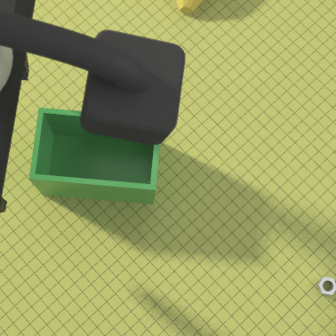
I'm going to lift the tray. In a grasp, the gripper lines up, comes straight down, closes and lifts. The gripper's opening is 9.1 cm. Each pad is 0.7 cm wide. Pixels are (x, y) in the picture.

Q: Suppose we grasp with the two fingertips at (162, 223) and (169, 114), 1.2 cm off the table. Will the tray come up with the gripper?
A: No
